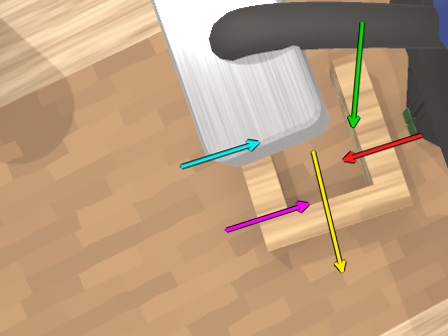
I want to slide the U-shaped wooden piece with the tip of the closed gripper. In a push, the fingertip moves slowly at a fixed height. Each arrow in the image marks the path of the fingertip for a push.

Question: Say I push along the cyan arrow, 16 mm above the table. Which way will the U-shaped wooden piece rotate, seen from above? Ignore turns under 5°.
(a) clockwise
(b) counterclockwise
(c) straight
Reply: a
